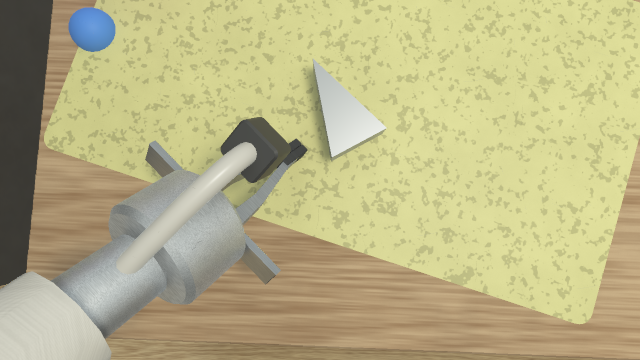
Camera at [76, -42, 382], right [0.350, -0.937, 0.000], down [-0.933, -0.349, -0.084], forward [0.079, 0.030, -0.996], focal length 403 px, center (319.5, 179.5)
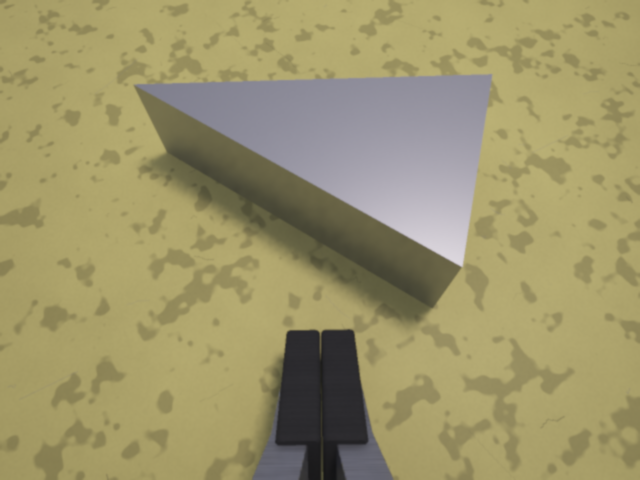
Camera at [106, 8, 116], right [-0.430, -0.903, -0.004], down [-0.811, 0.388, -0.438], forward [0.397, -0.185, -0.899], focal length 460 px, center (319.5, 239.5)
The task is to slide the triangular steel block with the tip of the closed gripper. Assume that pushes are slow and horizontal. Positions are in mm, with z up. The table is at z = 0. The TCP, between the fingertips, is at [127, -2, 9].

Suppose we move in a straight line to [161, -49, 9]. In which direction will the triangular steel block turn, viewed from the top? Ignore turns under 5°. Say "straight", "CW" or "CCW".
CCW

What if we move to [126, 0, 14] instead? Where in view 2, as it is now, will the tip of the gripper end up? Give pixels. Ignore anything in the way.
[315, 354]
